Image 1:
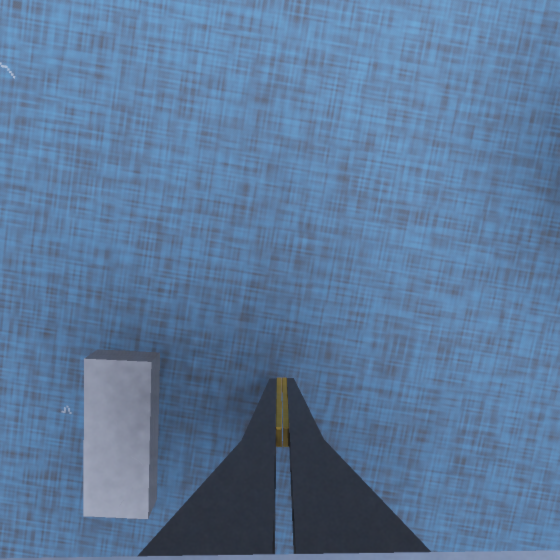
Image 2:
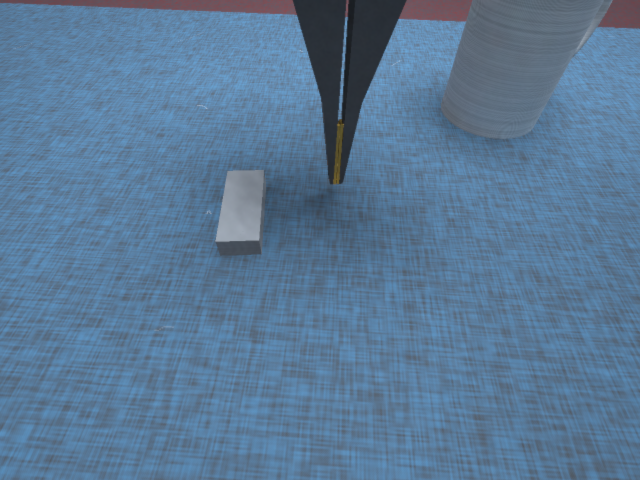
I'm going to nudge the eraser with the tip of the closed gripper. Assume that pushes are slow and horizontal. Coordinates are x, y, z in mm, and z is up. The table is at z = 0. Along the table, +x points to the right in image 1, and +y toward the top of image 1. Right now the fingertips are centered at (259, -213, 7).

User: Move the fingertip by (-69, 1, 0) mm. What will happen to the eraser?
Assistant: It slides, and turns counterclockwise by about 50° (seen from above).

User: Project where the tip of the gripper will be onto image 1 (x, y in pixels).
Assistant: (72, 381)

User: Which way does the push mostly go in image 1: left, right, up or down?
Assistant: left

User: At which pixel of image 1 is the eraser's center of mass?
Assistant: (122, 432)
